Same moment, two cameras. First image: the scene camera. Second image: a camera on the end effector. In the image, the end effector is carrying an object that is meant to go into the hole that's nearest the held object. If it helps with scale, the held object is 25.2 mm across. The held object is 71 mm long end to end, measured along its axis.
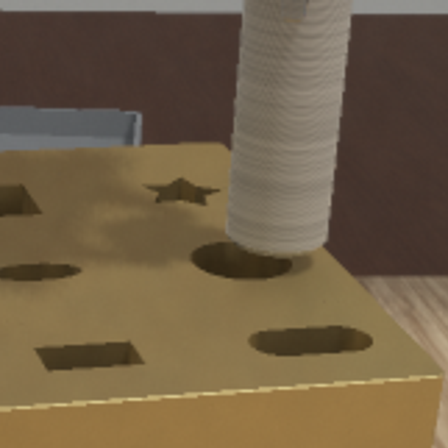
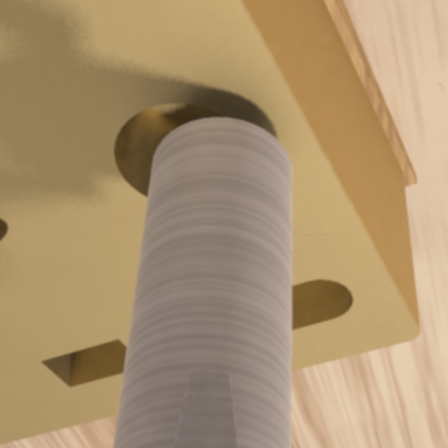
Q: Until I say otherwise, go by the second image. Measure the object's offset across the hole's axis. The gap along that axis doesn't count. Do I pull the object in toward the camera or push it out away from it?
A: Push it out away from the camera, 3.6 mm.

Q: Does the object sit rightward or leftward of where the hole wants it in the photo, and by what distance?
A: Rightward, 7.5 mm

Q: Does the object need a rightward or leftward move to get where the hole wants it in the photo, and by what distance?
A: Leftward, 7.5 mm

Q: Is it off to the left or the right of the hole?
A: right
